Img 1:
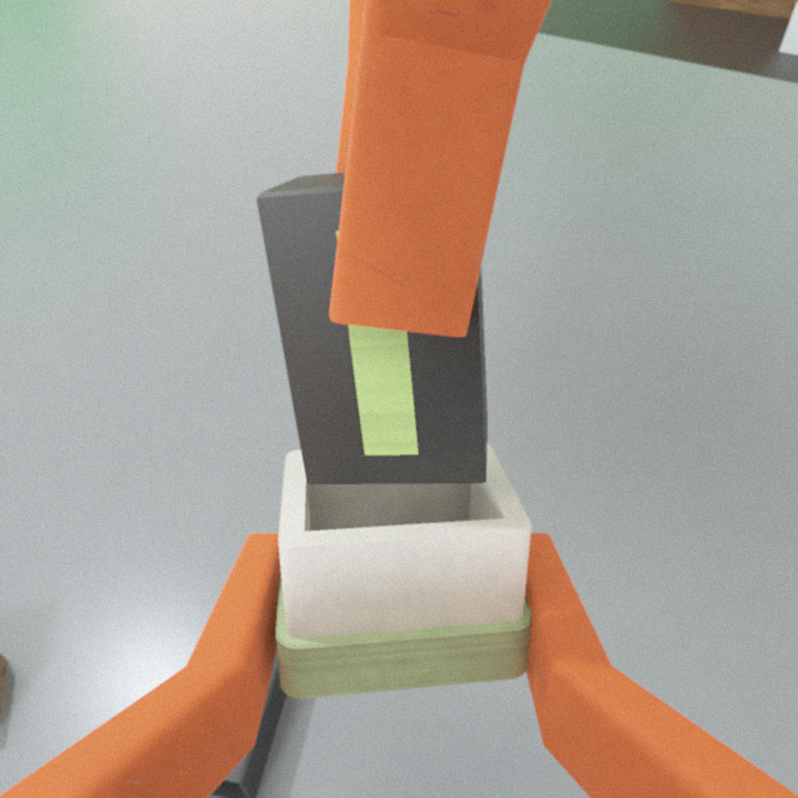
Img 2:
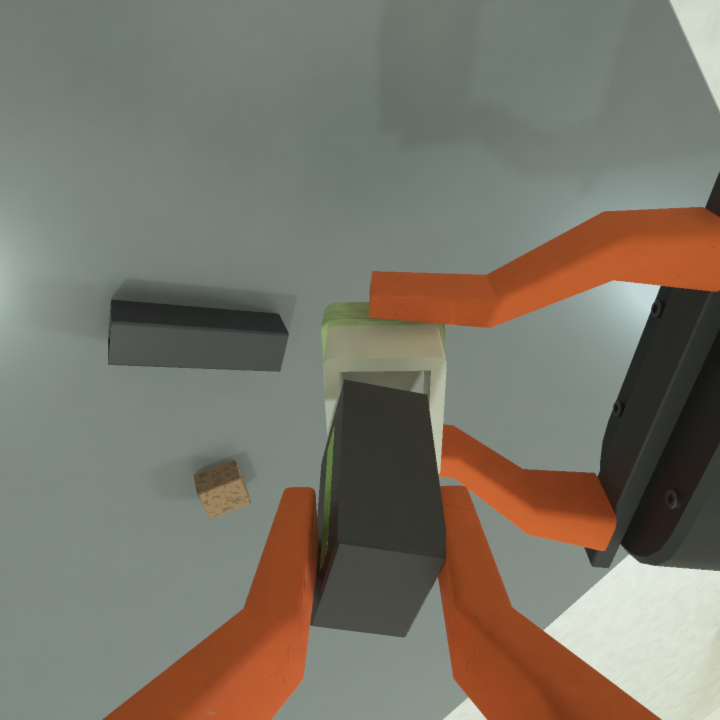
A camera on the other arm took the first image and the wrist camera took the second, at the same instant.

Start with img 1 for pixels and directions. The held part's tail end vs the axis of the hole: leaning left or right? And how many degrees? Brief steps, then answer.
Leading end at (403,453)
10 mm back along its center line: (396,394)
If it were straight, that would be at (403,393)
The difference has a component of 6.4 px left
At about 6.83 px/mm, that's 6.4 / 6.83 = 0.9 mm
Its tail end leans asin(0.9 / 10) = 5° that way, so its leading end points right
So: Left, 5 degrees
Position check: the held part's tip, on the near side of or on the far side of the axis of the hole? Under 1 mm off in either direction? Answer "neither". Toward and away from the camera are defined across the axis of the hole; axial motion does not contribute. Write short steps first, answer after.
Img 1: leading end at (403,453), hole at (397,486)
Img 2: leading end at (371,428), hole at (384,421)
Let g be the gap along the axis, d the offset away from img 1's camera, and s the offset to the right in img 1
s ≈ 0.8 mm
In img 1 it looks 5.0 mm out along the axis: 0.86 g + 0.52 d = 5.0
In img 2 it looks -2.9 mm across the axis (right is positive): -0.99 d + 0.15 s = -2.9
Solving: g = 4.0 mm, d = 3.1 mm
So: Far side
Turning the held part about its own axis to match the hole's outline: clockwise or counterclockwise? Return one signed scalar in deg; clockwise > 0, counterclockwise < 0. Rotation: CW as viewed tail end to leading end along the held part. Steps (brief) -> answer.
Across its leading end, its midline runs from (325,454) to (483,452)
Matched to the hole, that would run from (323,464) to (481,442)
So it's rolled about 14° clockwise
So: -14
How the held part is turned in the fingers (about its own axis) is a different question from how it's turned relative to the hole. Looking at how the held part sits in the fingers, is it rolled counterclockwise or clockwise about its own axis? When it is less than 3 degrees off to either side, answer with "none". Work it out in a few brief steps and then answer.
Across its leading end, its midline runs from (325,454) to (483,452)
Square in the fingers, that would run from (323,464) to (481,442)
So it's rolled about 14° clockwise
So: Clockwise
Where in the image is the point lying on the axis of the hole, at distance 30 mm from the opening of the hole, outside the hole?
(397,290)
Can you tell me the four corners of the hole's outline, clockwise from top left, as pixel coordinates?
(306,459), (472,450), (504,518), (304,531)
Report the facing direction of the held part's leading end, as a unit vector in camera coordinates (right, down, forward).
[0.09, 0.91, 0.41]
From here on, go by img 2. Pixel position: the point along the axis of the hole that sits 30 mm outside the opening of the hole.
(388,519)
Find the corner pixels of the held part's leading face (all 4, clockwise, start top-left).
(346,380), (424,394), (394,471), (324,459)
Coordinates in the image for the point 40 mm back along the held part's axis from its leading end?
(374,591)
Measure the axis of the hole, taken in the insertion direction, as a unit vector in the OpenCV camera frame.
[0.01, -0.52, 0.86]
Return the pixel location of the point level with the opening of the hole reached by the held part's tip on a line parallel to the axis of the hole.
(371,417)
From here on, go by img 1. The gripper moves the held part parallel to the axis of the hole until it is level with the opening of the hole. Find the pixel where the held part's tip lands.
(403,476)
